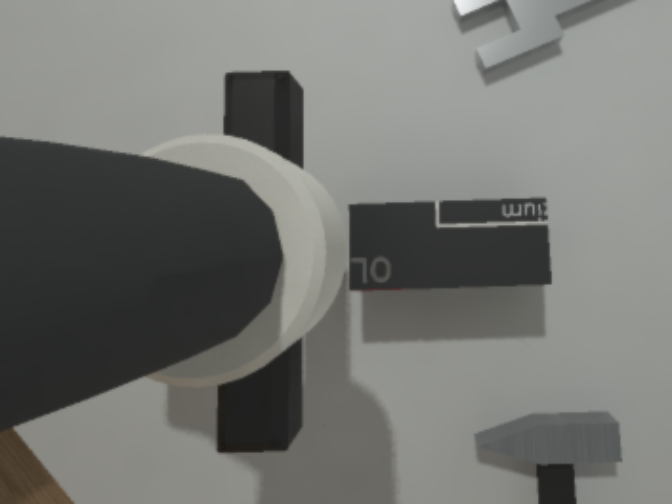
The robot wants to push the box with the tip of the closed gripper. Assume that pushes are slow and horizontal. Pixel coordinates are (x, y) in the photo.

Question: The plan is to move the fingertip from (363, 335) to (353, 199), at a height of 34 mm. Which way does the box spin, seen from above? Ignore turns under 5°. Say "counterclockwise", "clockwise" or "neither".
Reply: clockwise
